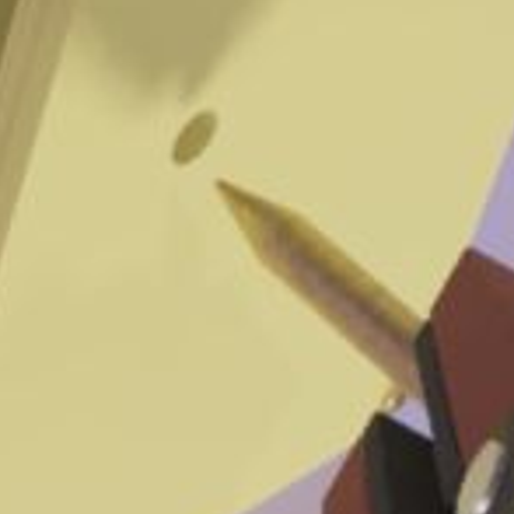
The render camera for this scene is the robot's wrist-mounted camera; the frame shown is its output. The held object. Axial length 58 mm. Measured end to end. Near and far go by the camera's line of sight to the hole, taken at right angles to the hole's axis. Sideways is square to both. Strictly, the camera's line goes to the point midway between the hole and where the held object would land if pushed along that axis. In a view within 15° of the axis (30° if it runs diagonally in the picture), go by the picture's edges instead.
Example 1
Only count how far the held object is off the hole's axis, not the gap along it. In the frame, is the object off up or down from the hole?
down
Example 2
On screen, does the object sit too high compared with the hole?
No
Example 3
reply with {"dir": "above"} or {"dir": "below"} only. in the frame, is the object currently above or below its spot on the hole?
{"dir": "below"}
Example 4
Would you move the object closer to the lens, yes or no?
No
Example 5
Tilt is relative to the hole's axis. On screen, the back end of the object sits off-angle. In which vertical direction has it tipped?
Down
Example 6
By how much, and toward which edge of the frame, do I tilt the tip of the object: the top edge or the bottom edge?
3° toward the bottom edge
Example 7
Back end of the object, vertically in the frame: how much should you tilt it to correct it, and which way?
3°, up
